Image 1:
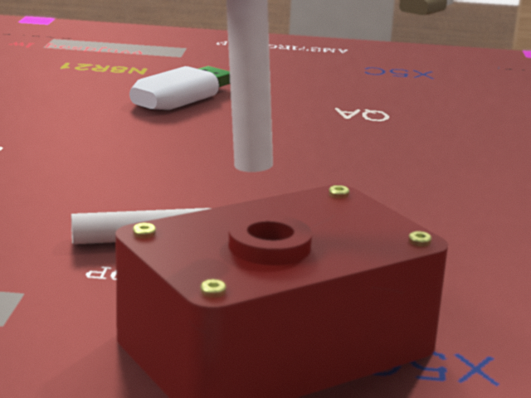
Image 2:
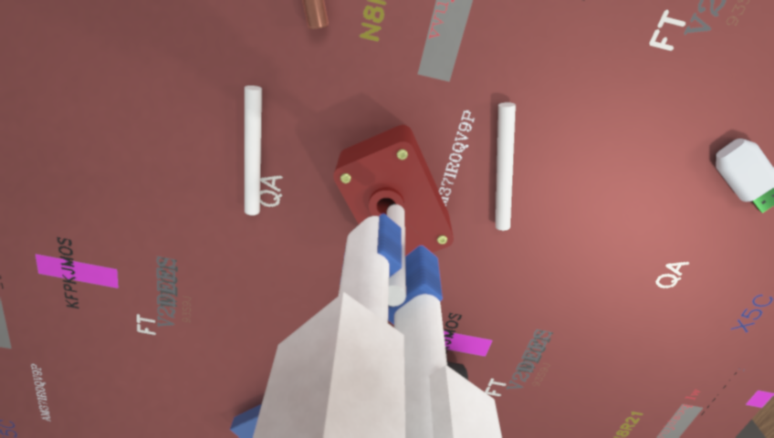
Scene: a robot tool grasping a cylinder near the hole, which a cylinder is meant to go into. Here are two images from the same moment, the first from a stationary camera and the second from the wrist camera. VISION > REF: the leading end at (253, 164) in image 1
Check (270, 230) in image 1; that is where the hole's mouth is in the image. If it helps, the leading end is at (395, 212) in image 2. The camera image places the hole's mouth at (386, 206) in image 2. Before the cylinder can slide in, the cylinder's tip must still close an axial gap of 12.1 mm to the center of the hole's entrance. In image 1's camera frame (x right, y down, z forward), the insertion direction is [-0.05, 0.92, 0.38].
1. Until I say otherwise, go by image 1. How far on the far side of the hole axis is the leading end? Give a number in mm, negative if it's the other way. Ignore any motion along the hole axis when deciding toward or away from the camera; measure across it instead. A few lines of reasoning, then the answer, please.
Image 1: leading end at (253, 164), hole at (270, 230)
Image 2: leading end at (395, 212), hole at (386, 206)
Let g be the gap along the axis, d the offset away from image 1's camera, and s the offset to the right in image 1
s ≈ -3.9 mm
In image 1 it looks 12.6 mm out along the axis: 0.91 g + 0.41 d = 12.6
In image 2 it looks 4.2 mm across the axis (right is positive): 0.99 d - 0.1 s = 4.2
Solving: g = 12.1 mm, d = 3.8 mm
=> 3.8
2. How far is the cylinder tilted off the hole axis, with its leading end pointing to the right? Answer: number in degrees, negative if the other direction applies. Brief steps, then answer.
Leading end at (253, 164)
20 mm back along its center line: (249, 65)
If it were straight, that would be at (258, 65)
The difference has a component of 8.7 px to the left
At about 5.34 px/mm, that's 8.7 / 5.34 = 1.6 mm
Its tail end leans asin(1.6 / 20) = 5° that way, so its leading end points to the right
=> 5
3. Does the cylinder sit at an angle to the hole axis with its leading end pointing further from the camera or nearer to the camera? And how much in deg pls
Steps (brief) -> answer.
Leading end at (253, 164)
20 mm back along its center line: (249, 65)
If it were straight, that would be at (258, 65)
The difference has a component of 0.5 px nearer to the camera
At about 1.41 px/mm, that's 0.5 / 1.41 = 0.4 mm
Its tail end leans asin(0.4 / 20) = 1° that way, so its leading end points further from the camera
=> 1 deg further
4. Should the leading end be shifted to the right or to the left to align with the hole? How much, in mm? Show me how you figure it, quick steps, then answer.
Leading end at (253, 164), hole at (270, 230)
Gap along the axis ≈ 12.1 mm
Pushed straight in, it lands at (251, 221)
Its miss has a component of 19.8 px to the left
Scale that way ≈ 5.07 px/mm
Offset = 19.8 / 5.07 = 3.9 mm
=> 3.9 mm right
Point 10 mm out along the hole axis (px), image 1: (273, 183)
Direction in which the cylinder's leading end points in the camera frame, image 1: [0.03, 0.92, 0.40]
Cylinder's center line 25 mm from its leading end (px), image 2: (395, 238)
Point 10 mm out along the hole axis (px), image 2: (385, 216)
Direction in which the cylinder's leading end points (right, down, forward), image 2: [0.03, -0.41, 0.91]
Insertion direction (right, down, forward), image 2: [0.02, -0.48, 0.87]
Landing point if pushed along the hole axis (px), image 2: (395, 200)
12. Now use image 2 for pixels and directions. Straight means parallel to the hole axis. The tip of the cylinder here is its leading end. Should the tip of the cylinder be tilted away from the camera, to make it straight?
No
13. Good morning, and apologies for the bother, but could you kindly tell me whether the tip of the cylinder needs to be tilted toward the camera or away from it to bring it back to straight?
Toward
